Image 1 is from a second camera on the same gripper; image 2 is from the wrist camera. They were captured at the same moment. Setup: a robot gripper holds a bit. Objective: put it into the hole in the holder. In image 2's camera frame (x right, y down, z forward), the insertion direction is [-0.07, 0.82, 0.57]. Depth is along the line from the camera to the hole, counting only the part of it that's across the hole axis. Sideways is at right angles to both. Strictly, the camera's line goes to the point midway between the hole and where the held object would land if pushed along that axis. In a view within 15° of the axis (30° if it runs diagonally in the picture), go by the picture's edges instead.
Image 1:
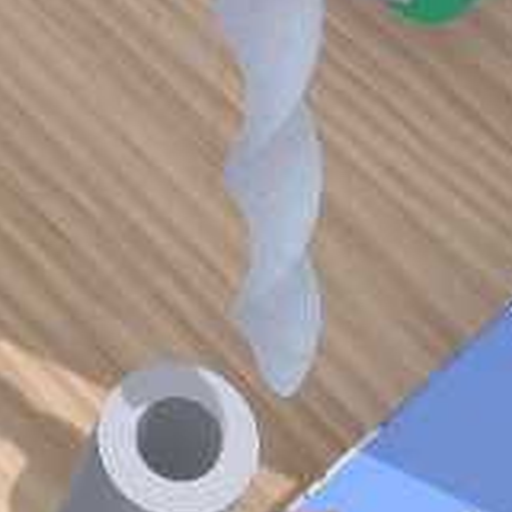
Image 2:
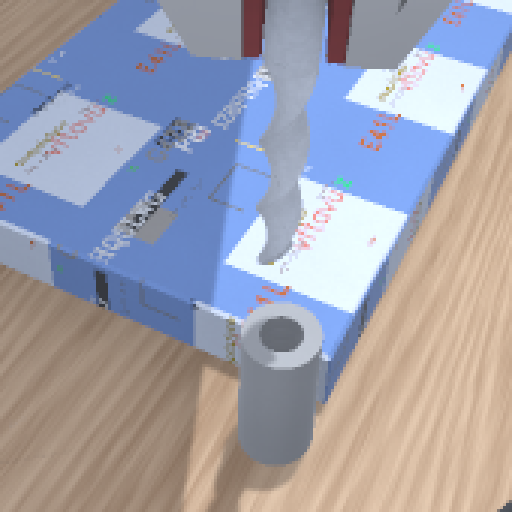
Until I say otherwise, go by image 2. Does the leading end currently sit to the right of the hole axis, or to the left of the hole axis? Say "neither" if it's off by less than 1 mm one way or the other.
Left

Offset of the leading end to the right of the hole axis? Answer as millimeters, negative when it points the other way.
-1.6

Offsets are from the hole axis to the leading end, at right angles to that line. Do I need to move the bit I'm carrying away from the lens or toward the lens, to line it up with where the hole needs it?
I need to move it toward the lens.

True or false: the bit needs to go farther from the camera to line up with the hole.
False

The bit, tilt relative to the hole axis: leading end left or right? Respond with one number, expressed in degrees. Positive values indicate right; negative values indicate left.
-0.9

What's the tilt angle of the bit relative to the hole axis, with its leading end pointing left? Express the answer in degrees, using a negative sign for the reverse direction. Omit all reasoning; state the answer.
0.9

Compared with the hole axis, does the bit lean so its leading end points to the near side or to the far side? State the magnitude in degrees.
16.2° to the far side

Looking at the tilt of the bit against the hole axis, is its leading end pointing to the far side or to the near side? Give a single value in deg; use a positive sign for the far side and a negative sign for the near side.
16.2

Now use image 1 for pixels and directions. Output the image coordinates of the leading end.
(276, 359)

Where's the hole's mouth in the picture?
(179, 438)

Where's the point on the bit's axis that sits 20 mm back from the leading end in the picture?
(271, 176)

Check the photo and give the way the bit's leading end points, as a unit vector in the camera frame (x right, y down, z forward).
[-0.01, 0.68, 0.73]

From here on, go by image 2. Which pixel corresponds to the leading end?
(275, 251)

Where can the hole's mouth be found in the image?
(281, 334)

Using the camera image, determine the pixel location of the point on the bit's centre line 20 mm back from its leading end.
(282, 170)

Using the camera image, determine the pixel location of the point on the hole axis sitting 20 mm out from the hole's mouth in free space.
(288, 230)

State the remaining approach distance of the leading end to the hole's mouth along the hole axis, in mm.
12.8 mm

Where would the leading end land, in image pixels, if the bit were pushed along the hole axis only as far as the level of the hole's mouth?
(271, 315)

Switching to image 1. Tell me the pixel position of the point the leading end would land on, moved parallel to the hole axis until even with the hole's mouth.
(229, 439)
